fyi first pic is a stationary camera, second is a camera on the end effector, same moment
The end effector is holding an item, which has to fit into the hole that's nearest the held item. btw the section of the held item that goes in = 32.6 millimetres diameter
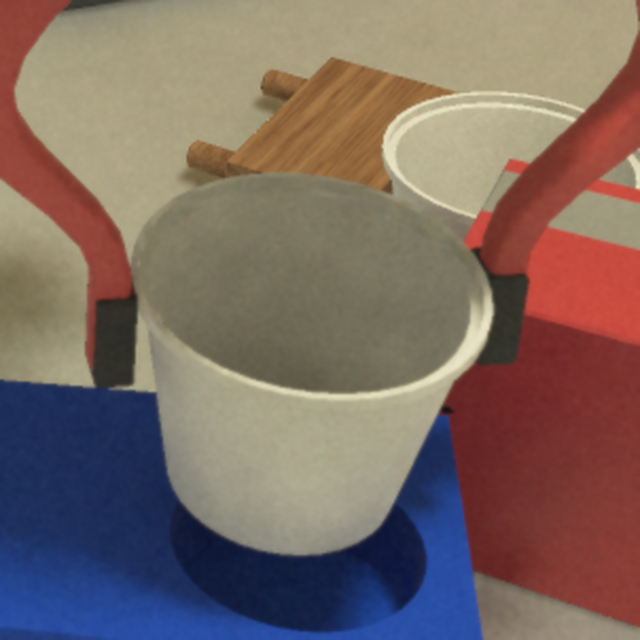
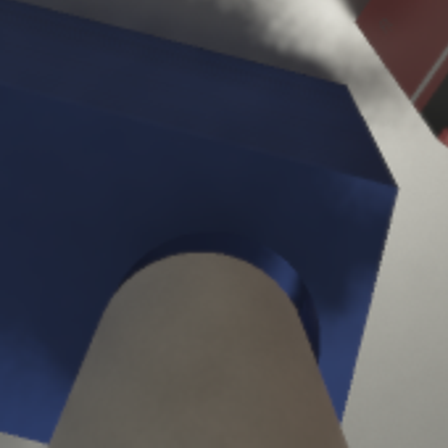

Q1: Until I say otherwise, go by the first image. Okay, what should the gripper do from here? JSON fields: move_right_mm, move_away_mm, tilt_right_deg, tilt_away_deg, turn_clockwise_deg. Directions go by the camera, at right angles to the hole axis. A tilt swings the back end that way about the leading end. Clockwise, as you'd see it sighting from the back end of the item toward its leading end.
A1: {"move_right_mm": 3.5, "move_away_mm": -4.6, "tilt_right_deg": -2, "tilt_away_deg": 4, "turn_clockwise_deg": 0}
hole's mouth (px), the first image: [296, 542]
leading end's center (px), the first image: [278, 472]
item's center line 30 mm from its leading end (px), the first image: [301, 321]
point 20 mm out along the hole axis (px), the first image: [307, 438]
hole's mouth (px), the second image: [212, 341]
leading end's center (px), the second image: [200, 352]
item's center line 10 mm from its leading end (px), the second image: [199, 418]
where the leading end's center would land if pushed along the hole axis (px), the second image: [202, 307]
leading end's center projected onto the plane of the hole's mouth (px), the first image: [274, 517]
